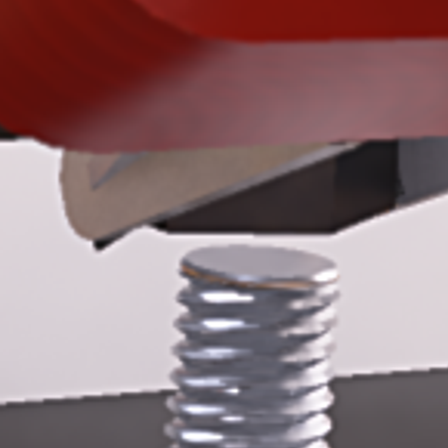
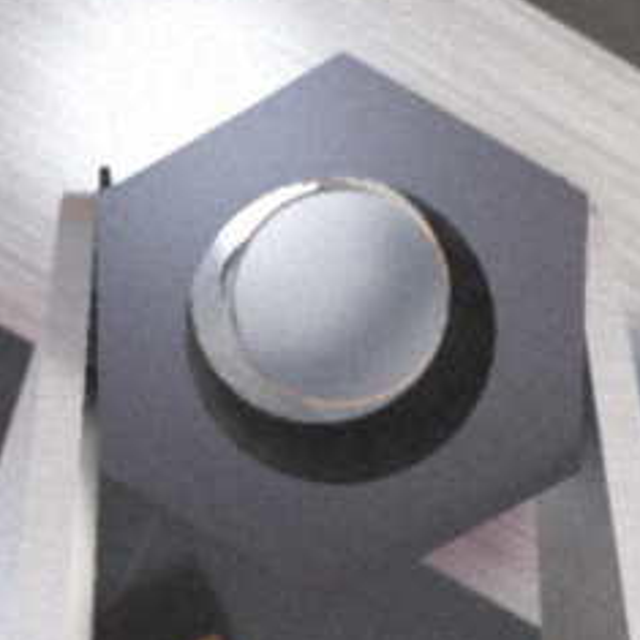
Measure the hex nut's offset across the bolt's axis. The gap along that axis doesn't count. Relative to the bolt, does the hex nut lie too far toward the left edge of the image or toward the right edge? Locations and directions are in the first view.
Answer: It lies too far toward the left edge.
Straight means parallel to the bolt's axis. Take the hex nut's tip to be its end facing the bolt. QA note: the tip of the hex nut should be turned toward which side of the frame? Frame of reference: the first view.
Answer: Left
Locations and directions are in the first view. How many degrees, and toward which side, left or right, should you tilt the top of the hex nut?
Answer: 2 degrees, right
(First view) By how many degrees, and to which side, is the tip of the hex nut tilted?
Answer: 2° to the right
